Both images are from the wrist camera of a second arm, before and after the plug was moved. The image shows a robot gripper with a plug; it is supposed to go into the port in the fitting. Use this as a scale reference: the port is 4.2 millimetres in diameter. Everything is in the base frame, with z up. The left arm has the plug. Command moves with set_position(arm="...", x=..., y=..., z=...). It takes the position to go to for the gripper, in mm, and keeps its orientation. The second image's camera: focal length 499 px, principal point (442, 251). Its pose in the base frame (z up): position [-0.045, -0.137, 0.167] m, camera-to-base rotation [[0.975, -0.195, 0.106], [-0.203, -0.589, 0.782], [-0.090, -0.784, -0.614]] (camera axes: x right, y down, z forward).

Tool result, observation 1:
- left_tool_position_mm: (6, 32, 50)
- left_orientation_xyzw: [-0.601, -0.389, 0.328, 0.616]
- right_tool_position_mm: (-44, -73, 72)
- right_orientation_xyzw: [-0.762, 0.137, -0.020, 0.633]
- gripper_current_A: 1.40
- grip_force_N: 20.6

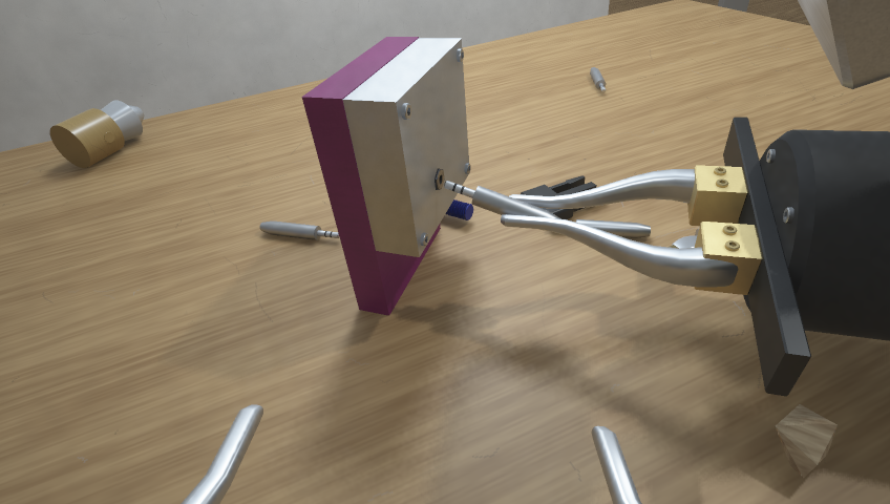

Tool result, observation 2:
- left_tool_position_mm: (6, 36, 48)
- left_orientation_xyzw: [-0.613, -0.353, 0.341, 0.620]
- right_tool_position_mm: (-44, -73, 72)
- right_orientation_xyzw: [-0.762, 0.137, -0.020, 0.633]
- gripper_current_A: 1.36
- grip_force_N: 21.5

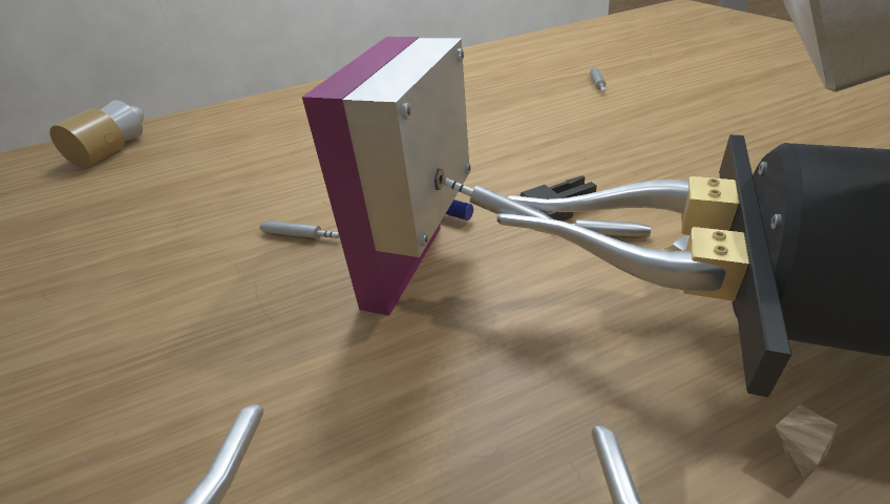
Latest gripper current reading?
1.36 A
